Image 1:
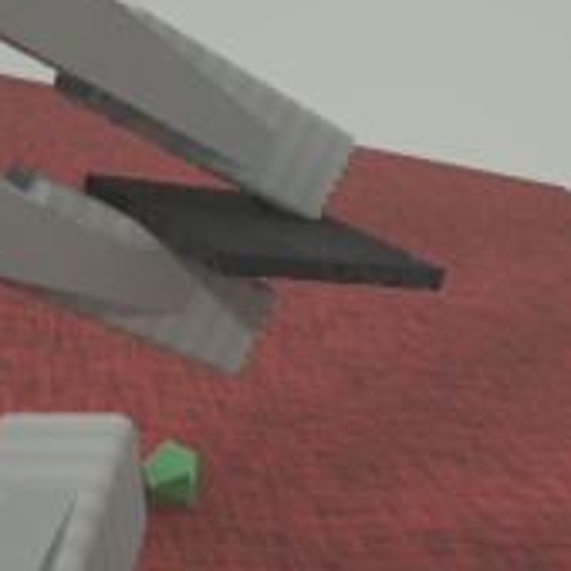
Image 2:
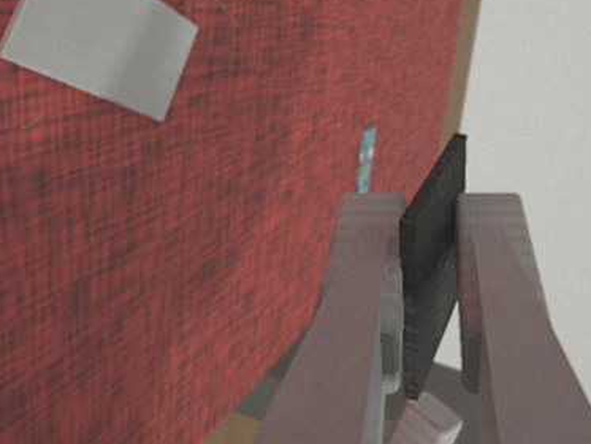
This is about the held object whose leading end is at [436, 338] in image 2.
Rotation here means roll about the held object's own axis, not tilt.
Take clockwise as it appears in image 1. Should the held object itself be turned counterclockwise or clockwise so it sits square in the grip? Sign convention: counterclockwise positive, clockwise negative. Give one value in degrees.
-18
